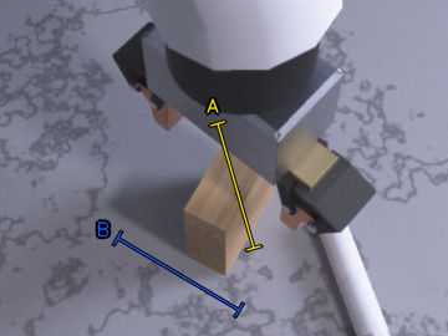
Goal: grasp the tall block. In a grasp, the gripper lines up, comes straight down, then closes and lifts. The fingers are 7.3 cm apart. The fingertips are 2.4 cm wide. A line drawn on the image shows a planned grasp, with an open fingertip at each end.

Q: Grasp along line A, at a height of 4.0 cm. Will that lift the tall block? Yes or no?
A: Yes
